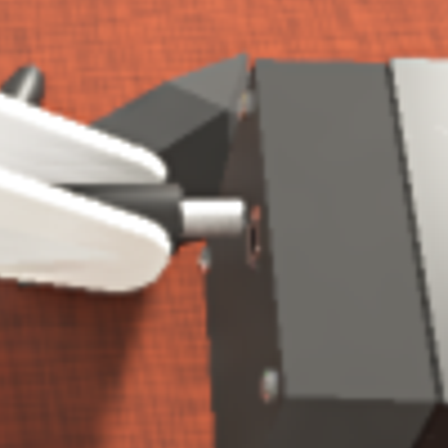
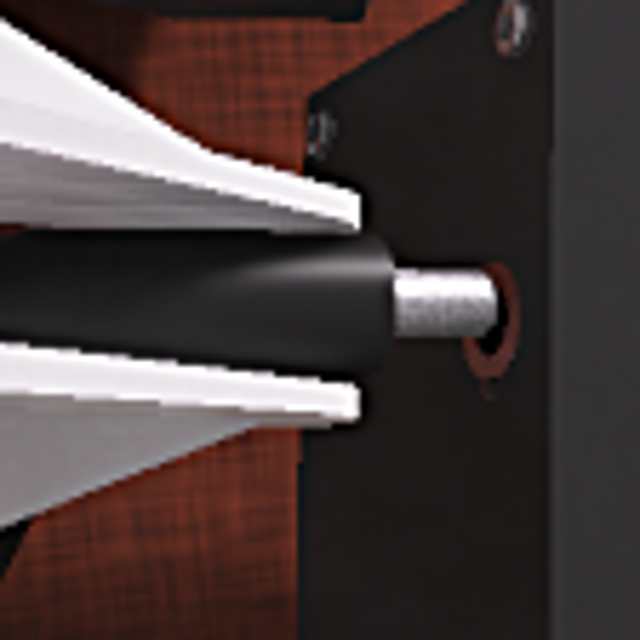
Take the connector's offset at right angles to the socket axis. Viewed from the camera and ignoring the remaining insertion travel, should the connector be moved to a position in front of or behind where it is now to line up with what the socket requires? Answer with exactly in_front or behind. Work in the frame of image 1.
behind

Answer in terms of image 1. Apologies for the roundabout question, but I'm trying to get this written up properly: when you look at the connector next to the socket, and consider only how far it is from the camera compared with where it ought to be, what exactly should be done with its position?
Move it farther from the camera

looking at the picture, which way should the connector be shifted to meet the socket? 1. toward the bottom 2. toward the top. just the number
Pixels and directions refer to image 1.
1
